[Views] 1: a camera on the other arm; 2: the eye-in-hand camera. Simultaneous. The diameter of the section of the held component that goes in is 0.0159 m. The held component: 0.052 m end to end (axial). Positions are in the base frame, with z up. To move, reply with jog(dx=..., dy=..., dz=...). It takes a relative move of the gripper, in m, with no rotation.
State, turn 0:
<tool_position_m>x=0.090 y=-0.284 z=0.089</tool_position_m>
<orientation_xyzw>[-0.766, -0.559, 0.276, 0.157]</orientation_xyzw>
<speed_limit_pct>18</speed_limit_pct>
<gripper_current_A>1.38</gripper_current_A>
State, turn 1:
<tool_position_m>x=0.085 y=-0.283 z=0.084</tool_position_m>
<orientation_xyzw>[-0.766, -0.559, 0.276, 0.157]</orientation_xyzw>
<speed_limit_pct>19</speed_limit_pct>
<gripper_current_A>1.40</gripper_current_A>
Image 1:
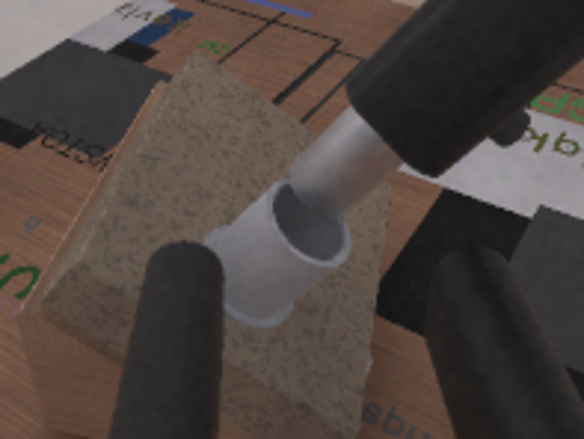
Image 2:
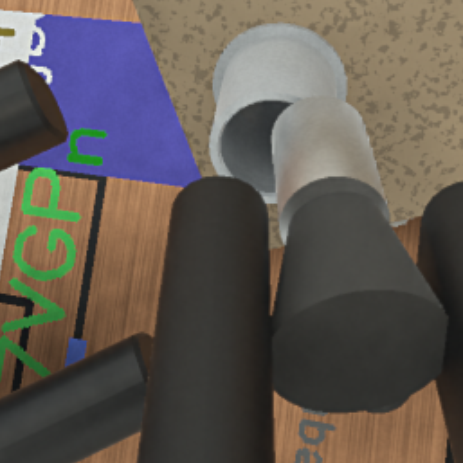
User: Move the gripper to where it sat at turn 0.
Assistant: jog(dx=0.005, dy=-0.001, dz=0.005)
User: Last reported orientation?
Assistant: [-0.766, -0.559, 0.276, 0.157]
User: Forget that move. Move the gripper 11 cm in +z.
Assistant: jog(dx=0.000, dy=0.000, dz=0.110)
